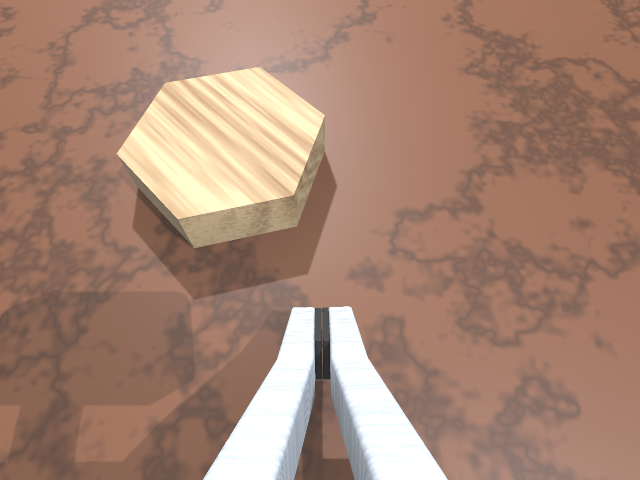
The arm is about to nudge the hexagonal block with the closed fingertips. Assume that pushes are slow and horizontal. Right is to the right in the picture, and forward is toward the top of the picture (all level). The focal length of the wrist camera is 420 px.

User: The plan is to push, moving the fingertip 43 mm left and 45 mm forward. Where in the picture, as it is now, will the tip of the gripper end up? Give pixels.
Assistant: (189, 190)

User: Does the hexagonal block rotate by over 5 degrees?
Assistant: Yes.
